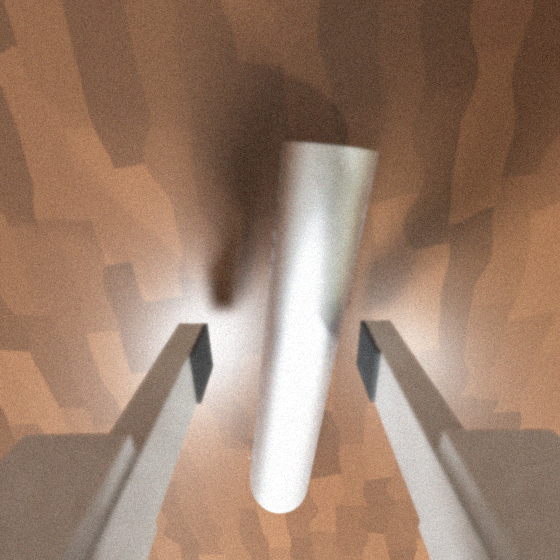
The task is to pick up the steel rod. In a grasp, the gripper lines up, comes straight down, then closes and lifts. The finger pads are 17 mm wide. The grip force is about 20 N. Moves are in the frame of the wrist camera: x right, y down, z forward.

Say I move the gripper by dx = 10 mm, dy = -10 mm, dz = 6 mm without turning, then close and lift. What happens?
It's held firmly, and lifts cleanly.

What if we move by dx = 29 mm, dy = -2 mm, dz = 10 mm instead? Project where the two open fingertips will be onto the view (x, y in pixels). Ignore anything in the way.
(297, 332) and (430, 330)
